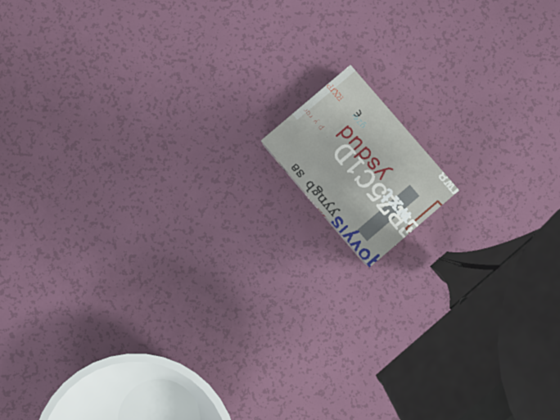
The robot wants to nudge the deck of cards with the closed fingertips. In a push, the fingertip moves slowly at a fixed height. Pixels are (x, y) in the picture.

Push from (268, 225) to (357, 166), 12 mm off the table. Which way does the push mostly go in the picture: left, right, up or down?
right

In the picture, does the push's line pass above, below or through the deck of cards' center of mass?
Through it

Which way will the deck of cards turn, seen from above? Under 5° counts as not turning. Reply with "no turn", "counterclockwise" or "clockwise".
no turn
